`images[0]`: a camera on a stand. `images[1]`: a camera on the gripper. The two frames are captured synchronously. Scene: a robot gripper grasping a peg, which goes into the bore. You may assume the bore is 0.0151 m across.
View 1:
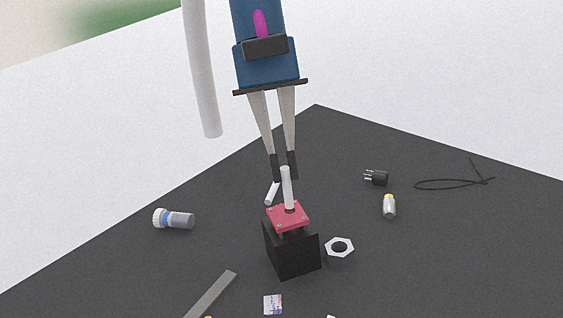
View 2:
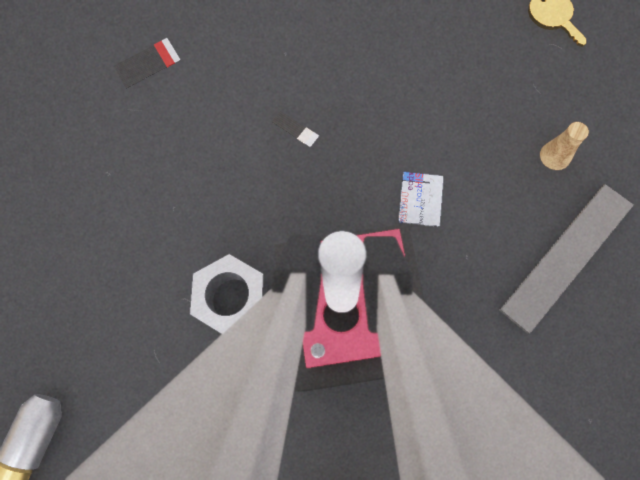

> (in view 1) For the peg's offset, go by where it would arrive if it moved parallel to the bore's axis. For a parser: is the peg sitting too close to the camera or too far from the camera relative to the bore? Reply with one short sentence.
It is too close to the camera.
